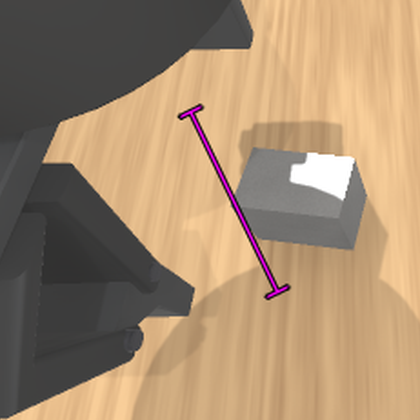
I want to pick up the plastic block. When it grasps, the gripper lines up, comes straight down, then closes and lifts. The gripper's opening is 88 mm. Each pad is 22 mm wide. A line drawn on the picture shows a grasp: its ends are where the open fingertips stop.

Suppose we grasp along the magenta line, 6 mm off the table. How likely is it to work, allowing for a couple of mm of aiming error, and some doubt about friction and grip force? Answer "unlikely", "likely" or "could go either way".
unlikely
